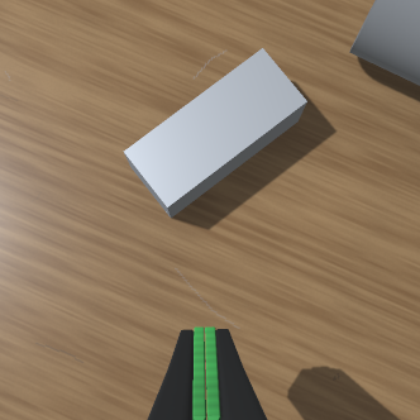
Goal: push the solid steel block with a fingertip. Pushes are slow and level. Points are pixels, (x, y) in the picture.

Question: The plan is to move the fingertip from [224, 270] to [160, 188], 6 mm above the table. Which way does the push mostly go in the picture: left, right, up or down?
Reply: up

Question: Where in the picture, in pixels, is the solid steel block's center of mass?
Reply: [215, 135]

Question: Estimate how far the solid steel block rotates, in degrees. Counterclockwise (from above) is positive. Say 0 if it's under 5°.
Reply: -21
